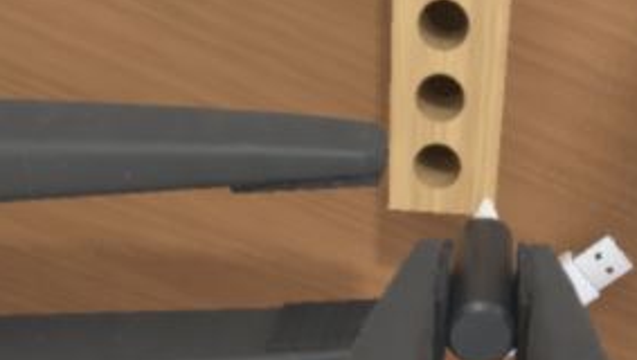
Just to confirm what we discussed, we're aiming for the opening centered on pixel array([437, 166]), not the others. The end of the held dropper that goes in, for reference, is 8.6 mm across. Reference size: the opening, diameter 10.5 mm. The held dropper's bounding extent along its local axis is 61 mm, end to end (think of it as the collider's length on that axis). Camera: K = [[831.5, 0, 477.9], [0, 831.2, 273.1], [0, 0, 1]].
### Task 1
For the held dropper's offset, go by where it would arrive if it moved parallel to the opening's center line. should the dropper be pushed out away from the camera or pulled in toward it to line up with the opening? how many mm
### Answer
pulled in toward the camera, 7 mm
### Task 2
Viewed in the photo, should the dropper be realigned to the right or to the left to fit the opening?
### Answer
Left
